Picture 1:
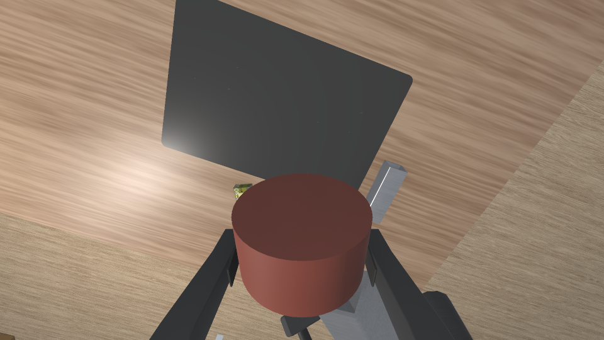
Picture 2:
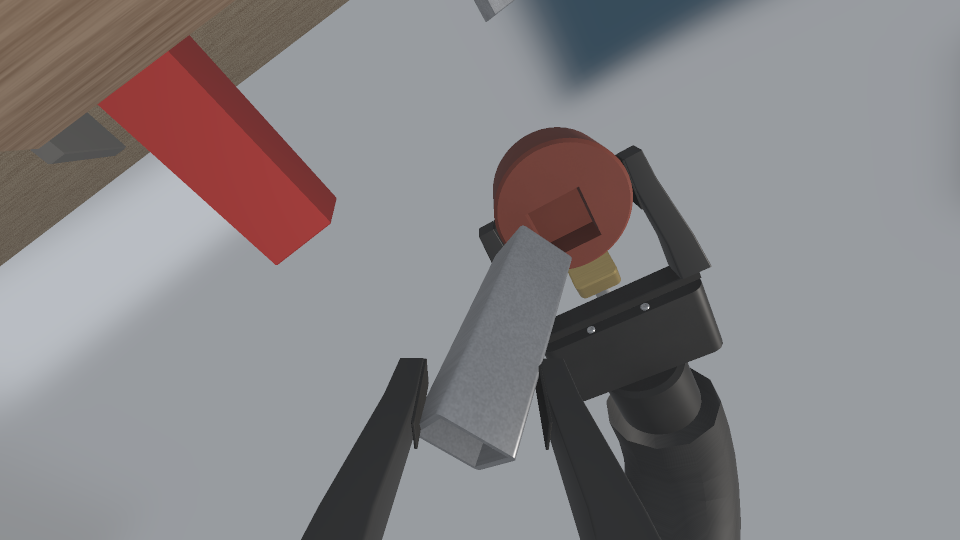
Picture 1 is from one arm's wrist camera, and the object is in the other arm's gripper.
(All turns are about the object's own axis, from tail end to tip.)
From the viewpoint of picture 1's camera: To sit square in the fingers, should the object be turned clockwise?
yes
